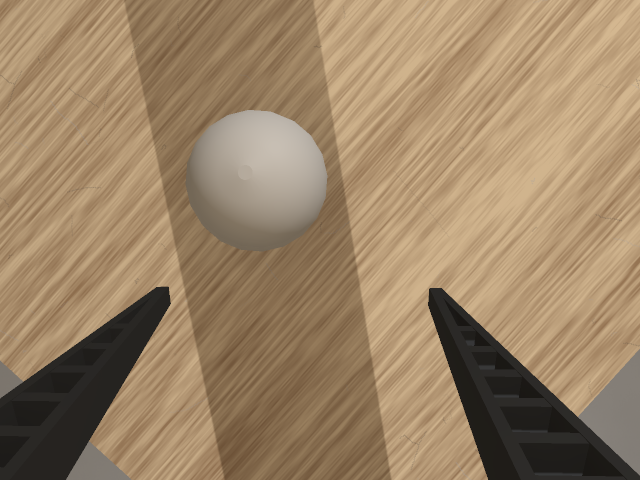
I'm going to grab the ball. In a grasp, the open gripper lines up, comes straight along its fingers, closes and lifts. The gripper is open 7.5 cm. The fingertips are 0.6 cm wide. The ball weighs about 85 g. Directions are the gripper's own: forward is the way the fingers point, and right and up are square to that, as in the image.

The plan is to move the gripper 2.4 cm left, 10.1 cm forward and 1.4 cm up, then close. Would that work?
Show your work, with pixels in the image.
Open fingertips: (182, 173) and (339, 172)
Their height above the table: 2.8 cm
Way in: clear.
The fingers overlap it by 3.8 cm from their tips.
Width at the pads: 6.4 cm
Once gripped, the pads press on it head-on.
Weight: about 85 g
Center of mass: (257, 181)
The pads can hold that.
Answer: Yes

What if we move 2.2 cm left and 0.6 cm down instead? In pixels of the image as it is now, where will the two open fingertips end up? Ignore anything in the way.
(99, 314) and (352, 315)

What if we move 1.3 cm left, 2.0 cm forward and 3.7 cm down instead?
(163, 363) and (374, 365)

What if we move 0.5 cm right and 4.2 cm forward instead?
(217, 243) and (420, 244)

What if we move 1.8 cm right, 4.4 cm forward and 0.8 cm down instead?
(256, 261) and (454, 262)
